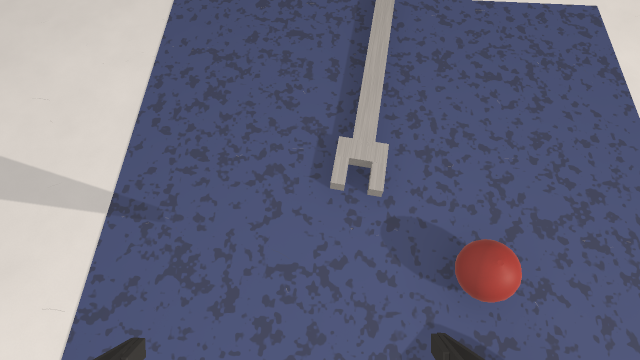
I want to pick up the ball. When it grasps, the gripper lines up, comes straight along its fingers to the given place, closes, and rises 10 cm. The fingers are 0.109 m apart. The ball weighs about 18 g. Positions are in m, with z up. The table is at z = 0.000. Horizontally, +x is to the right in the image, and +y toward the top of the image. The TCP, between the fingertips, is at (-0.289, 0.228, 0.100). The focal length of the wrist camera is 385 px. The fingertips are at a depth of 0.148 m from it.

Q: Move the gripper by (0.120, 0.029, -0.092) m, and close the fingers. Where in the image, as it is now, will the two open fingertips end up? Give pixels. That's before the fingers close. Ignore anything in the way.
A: (404, 304) and (574, 301)

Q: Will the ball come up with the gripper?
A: No

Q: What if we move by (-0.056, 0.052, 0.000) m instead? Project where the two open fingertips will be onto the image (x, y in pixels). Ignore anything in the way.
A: (42, 217) and (290, 214)

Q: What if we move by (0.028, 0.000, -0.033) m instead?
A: (235, 350) and (471, 346)

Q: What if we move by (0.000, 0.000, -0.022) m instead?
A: (166, 349) and (416, 345)
